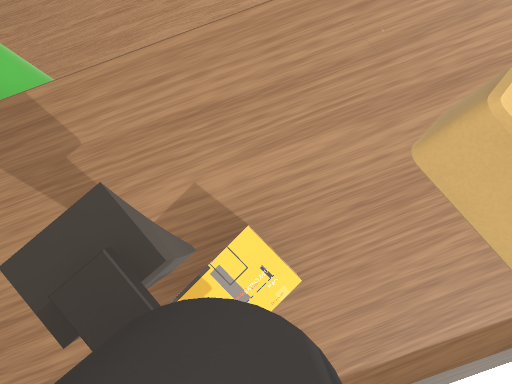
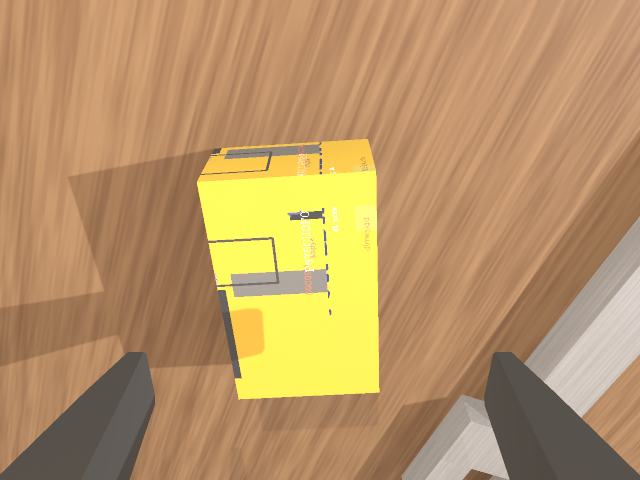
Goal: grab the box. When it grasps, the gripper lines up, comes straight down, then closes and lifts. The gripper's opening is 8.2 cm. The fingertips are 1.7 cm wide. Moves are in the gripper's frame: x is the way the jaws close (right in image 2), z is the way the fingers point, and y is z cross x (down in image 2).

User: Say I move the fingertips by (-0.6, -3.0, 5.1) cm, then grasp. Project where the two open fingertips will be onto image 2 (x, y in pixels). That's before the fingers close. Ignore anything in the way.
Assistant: (162, 179) and (436, 179)

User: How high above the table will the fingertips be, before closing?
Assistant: 1.0 cm

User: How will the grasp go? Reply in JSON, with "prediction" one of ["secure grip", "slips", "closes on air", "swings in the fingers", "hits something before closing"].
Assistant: {"prediction": "secure grip"}

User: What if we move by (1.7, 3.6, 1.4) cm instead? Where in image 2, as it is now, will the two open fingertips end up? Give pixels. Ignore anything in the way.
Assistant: (240, 432) and (514, 432)

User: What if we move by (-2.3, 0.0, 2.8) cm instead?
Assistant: (98, 306) and (381, 306)

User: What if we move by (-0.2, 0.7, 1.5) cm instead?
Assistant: (161, 356) and (460, 356)

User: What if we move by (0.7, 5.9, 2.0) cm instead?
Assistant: (216, 466) and (463, 466)

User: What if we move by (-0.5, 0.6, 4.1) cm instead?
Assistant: (175, 296) and (434, 296)

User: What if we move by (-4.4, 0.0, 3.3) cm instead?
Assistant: (35, 297) and (310, 297)
